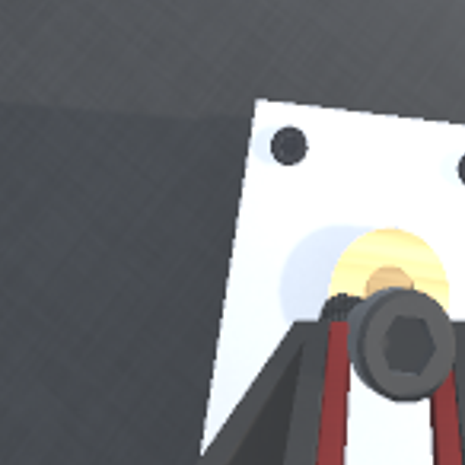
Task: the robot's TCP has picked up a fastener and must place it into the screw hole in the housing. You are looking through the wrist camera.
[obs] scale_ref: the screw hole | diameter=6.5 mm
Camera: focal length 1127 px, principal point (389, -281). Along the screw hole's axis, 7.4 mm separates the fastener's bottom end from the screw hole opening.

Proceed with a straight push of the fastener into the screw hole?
Not yet. Tilt the fastener's rear end 12° left, pivoting on its tip. Shift the fastener 5.8 mm right and 2.6 mm up in the image. Then push it straight in.
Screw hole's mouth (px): (389, 293)
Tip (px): (342, 320)
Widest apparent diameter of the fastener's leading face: 54 px
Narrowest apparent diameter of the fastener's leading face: 47 px
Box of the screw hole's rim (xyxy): [364, 265, 415, 322]
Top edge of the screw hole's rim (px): (389, 265)
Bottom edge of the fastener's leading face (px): (341, 347)
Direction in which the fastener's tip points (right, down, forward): [-0.20, 0.41, 0.89]
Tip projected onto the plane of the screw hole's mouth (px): (344, 316)
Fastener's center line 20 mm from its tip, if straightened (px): (334, 332)
